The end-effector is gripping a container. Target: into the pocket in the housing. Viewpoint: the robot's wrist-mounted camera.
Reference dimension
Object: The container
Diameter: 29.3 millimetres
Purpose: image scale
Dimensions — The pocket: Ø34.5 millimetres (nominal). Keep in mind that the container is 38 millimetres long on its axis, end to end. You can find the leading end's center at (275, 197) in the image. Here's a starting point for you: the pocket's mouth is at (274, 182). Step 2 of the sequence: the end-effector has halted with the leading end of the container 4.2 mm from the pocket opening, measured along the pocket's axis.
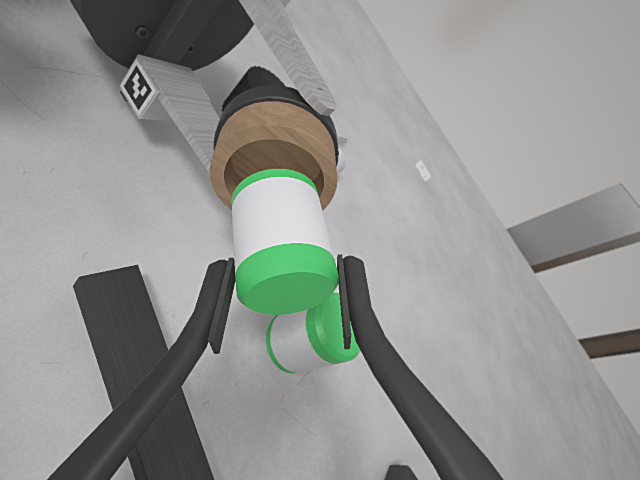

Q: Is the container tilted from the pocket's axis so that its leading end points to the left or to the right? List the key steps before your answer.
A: Leading end at (275, 197)
30 mm back along its center line: (286, 271)
If it were straight, that would be at (268, 267)
The difference has a component of 18.2 px to the right
At about 3.46 px/mm, that's 18.2 / 3.46 = 5.3 mm
Its back end leans asin(5.3 / 30) = 10° that way, so its leading end points to the left
So: Left
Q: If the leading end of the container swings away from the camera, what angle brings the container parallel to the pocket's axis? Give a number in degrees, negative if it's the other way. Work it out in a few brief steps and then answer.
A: Leading end at (275, 197)
30 mm back along its center line: (286, 271)
If it were straight, that would be at (268, 267)
The difference has a component of 4.0 px further from the camera
At about 2.02 px/mm, that's 4.0 / 2.02 = 2.0 mm
Its back end leans asin(2.0 / 30) = 4° that way, so its leading end points nearer to the camera
So: +4
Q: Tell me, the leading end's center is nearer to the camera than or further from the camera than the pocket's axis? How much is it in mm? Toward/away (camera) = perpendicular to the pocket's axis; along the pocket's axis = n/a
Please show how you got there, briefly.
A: Leading end at (275, 197), pocket at (274, 182)
Gap along the axis ≈ 4.2 mm
Pushed straight in, it lands at (275, 189)
Its miss has a component of 6.1 px further from the camera
Scale that way ≈ 2.2 px/mm
Offset = 6.1 / 2.2 = 2.8 mm
So: Further, 2.8 mm
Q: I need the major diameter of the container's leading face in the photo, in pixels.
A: 73 px
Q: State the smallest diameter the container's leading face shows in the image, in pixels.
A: 50 px
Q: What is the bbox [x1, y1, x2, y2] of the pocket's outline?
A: [224, 139, 323, 217]
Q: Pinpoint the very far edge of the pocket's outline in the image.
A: (271, 217)
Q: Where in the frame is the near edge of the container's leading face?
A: (278, 169)
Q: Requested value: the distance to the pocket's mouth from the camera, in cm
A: 11.7 cm
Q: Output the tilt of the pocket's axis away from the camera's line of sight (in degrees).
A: 40 degrees
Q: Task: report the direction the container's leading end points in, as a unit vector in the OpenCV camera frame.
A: [-0.19, -0.80, 0.57]
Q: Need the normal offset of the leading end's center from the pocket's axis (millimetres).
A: 2.8 mm
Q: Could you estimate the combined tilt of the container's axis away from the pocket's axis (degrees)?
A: 11 degrees
